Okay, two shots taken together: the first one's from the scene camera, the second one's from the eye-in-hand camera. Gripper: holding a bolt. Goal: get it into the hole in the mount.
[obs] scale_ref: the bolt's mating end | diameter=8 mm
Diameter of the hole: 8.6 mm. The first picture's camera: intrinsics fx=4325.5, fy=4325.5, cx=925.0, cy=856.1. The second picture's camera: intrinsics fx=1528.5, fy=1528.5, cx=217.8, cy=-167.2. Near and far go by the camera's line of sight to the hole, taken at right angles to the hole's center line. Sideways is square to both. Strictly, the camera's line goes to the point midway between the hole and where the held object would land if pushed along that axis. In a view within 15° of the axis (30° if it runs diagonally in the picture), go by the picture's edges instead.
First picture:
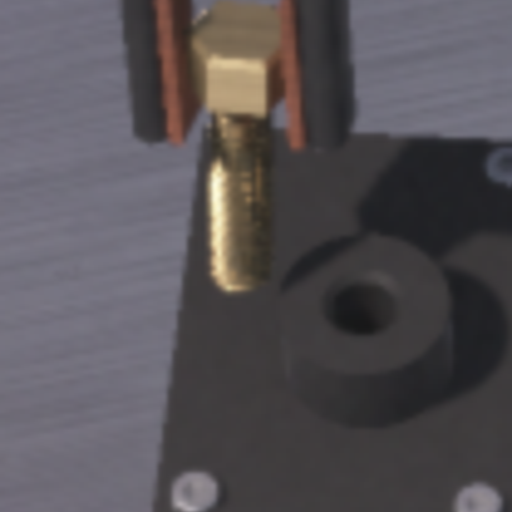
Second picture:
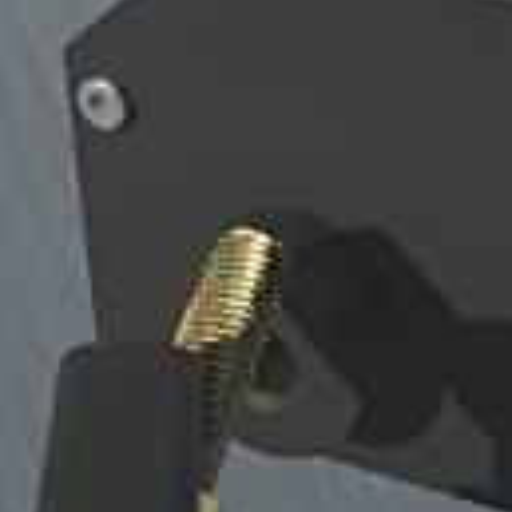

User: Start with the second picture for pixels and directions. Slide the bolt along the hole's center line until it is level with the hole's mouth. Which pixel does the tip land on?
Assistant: (265,242)

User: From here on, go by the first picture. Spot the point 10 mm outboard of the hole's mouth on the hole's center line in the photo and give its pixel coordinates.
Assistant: (358,257)

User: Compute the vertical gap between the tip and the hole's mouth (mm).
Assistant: 3

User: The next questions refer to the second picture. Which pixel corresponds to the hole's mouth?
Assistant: (256,367)

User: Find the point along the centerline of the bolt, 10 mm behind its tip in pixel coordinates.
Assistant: (225,329)

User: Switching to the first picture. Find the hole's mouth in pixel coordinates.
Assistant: (363,303)

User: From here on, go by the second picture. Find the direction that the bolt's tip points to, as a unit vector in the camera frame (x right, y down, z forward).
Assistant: [0.27, -0.41, 0.87]

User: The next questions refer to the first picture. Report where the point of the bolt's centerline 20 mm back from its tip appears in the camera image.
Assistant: (241,155)

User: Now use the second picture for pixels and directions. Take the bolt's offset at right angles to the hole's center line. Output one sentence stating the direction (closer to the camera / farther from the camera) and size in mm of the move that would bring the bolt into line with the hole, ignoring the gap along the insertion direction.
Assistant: Move it 14 mm farther from the camera.

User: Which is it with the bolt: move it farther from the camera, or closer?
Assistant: Move it farther from the camera, 14 mm.

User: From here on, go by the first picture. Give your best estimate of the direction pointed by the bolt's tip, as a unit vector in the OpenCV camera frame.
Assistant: [-0.12, 0.63, 0.76]

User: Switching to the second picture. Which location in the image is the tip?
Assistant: (252,259)

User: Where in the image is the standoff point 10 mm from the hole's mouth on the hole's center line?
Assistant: (212,430)

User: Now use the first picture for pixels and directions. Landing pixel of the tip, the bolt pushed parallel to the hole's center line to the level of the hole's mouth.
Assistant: (243,285)

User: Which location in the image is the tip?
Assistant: (241,272)

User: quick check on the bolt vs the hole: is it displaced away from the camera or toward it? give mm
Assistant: away from the camera, 5 mm

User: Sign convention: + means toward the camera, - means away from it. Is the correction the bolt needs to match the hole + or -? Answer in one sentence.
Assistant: The correction is +.
